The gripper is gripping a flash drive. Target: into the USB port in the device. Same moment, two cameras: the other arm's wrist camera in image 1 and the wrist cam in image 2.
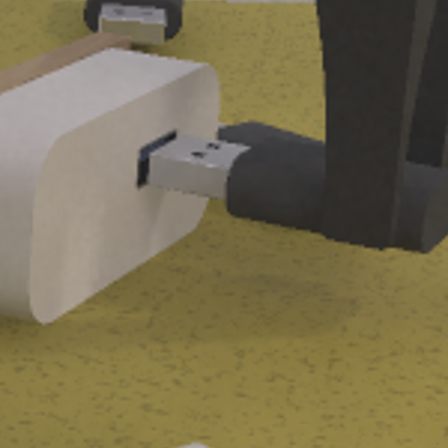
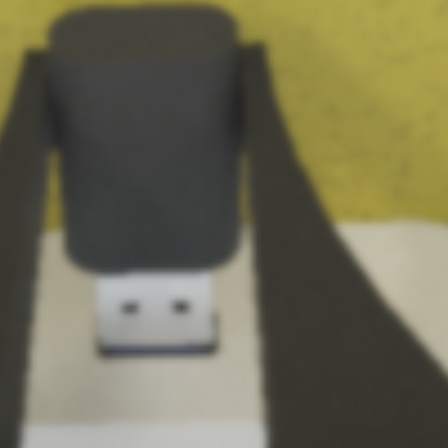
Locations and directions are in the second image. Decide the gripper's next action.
It's lined up and straight, so slide it straight in.
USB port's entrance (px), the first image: (157, 158)
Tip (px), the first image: (164, 159)
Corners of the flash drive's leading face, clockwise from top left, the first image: (148, 152), (183, 133), (180, 165), (145, 185)
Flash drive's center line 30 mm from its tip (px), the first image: (377, 199)
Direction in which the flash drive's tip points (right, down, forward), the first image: [-0.95, -0.18, 0.24]
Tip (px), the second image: (157, 327)
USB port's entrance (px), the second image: (157, 334)
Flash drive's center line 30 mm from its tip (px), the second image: (146, 106)
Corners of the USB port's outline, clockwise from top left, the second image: (100, 315), (215, 312), (216, 353), (98, 356)
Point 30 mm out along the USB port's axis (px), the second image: (147, 115)
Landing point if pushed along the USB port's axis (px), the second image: (157, 335)
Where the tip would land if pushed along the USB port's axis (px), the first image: (157, 157)
